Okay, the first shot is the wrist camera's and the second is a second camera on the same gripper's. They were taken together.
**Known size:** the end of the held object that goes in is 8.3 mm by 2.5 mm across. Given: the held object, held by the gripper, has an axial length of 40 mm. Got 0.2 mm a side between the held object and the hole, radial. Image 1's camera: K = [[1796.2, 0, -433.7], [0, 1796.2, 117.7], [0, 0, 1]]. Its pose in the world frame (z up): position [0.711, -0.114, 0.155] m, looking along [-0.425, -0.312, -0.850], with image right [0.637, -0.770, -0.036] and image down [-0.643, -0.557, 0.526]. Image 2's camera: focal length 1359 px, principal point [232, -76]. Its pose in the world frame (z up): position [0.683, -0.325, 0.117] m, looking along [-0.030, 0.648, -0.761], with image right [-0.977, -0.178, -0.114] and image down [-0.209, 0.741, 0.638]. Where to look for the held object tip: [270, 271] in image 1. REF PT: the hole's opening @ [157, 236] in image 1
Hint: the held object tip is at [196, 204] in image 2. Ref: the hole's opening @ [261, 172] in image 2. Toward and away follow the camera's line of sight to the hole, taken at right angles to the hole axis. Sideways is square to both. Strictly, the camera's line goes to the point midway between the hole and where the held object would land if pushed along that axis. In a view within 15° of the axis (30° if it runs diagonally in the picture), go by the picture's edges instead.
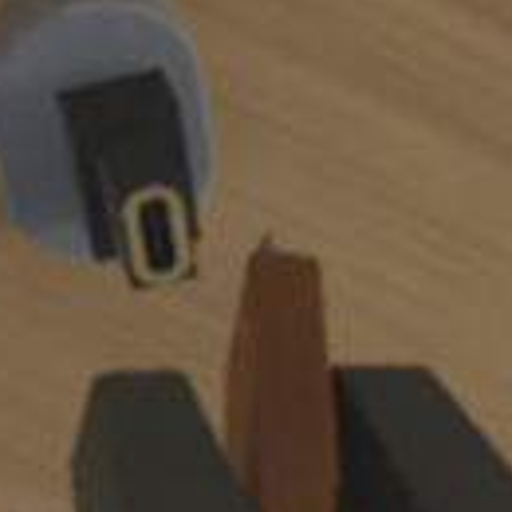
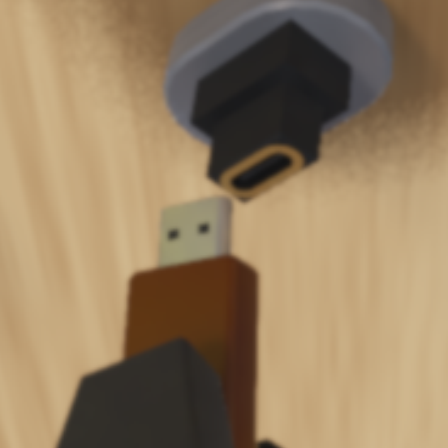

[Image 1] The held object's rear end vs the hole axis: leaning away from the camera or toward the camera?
Toward
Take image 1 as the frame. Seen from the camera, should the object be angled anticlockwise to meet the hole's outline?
Yes
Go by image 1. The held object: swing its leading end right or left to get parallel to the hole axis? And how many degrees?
12 degrees left
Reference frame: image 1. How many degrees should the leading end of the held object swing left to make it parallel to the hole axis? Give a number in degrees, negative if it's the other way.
12
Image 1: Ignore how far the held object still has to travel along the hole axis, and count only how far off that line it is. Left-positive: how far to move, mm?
7 mm
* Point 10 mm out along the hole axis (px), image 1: [186, 304]
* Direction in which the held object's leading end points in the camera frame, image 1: [0.31, -0.44, 0.84]
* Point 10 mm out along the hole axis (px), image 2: [251, 247]
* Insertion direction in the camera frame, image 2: [0.11, -0.64, 0.76]
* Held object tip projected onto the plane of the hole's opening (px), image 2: [207, 139]
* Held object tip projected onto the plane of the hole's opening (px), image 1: [241, 211]
